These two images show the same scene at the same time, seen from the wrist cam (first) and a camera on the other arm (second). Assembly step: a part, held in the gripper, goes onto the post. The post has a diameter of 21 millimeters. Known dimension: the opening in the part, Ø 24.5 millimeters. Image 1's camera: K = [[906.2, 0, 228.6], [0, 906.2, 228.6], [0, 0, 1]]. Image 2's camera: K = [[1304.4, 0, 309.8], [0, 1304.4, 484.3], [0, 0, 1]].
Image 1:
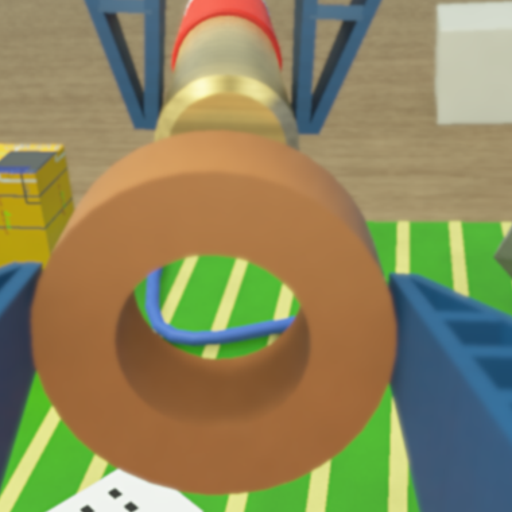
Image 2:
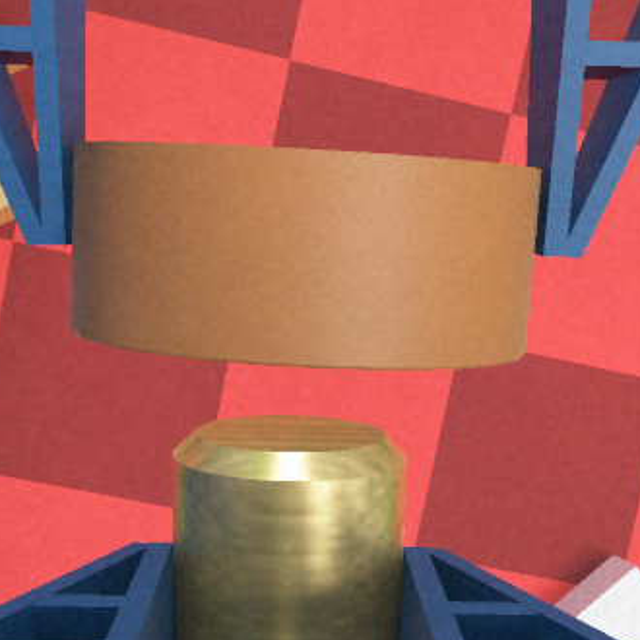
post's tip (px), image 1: [226, 151]
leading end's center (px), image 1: [218, 284]
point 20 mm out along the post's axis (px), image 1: [226, 195]
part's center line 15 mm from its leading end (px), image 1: [213, 333]
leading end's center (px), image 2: [298, 339]
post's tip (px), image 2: [290, 432]
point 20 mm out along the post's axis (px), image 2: [295, 203]
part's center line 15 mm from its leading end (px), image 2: [306, 188]
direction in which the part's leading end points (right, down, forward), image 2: [-0.06, 0.98, 0.21]
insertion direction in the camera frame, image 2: [-0.02, 0.97, 0.23]
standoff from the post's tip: 6.1 mm
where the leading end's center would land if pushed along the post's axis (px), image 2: [297, 398]
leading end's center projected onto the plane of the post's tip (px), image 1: [218, 267]

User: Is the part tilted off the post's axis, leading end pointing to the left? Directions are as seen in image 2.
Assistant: yes

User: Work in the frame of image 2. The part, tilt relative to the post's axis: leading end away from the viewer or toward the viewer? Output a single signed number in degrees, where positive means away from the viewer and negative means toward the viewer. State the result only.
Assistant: -1

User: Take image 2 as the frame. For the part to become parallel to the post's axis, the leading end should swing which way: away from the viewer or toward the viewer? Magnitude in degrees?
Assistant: away, 1°

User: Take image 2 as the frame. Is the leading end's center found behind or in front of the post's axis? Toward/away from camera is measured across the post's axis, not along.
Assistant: behind

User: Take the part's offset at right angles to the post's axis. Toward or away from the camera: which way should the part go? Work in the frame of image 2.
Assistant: Toward the camera

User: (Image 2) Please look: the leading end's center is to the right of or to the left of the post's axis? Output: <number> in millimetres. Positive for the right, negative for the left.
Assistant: 0.6
